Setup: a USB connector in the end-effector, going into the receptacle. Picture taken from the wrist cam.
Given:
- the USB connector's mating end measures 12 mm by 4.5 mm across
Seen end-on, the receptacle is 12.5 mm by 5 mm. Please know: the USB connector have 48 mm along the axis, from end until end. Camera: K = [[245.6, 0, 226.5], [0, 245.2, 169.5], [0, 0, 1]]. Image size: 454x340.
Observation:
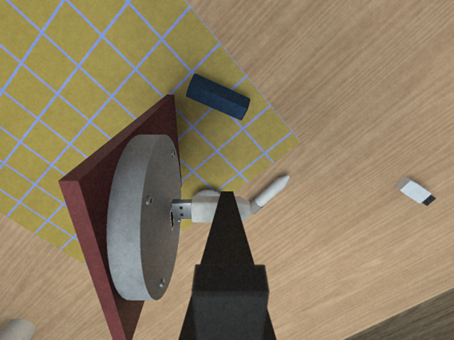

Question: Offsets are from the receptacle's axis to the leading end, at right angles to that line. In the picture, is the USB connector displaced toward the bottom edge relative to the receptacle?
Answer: No
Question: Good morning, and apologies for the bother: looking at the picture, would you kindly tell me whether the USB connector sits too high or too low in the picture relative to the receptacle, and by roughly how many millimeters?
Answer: Too high, by 6.4 mm
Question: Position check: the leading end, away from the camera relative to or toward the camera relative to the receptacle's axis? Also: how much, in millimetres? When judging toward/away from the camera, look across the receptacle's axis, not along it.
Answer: Hard to tell from this view: somewhere between 17.0 mm toward and 4.0 mm toward. A closer look or another angle would help.
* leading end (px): [172, 208]
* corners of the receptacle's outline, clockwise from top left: [171, 208], [173, 224], [172, 229], [170, 213]
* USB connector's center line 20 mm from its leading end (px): [205, 209]
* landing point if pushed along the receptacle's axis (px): [169, 208]
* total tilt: 0 degrees
